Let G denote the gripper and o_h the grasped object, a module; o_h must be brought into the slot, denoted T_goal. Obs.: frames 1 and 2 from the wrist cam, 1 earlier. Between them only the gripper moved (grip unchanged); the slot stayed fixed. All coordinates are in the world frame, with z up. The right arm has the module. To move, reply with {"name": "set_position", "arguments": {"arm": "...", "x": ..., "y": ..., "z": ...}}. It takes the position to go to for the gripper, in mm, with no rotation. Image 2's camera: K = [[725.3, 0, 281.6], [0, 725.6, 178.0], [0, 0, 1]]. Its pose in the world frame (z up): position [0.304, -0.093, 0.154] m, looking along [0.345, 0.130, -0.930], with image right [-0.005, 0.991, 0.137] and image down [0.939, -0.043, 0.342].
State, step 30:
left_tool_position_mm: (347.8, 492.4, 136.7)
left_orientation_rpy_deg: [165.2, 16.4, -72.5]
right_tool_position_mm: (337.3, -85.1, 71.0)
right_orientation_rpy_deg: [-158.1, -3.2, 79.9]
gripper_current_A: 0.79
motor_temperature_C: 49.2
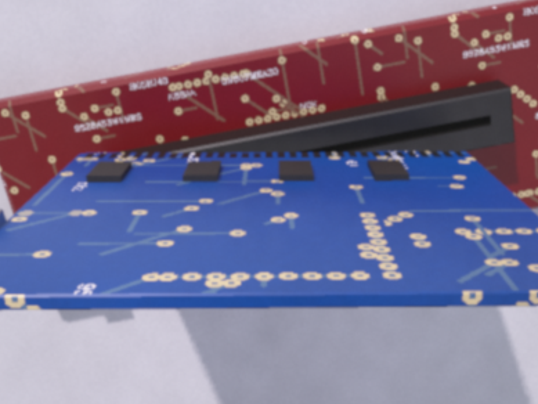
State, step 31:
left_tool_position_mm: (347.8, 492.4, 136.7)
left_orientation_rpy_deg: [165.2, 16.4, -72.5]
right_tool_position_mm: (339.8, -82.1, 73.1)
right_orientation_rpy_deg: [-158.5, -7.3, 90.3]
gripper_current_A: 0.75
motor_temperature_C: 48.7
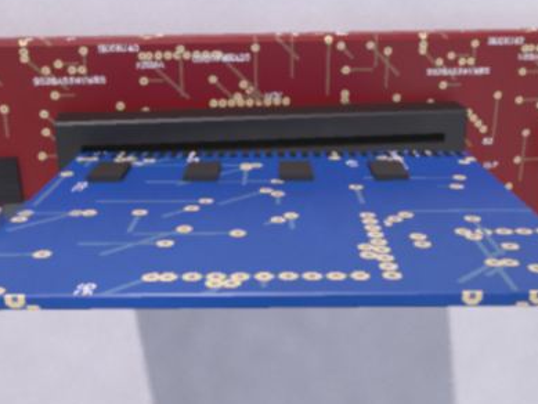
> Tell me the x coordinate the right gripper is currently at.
339.8 mm
